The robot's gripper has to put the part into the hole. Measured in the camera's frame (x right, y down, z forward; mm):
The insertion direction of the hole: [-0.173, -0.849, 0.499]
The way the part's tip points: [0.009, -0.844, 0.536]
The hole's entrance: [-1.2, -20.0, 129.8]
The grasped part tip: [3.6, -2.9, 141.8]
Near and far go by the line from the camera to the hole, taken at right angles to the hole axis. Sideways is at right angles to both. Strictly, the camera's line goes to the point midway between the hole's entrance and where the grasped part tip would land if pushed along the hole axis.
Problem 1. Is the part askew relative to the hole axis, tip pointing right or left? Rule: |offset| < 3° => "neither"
Right
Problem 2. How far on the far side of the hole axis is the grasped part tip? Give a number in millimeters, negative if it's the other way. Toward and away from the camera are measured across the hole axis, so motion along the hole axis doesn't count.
19
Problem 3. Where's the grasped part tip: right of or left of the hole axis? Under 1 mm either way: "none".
none
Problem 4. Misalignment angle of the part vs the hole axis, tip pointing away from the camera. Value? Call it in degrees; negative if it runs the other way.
3
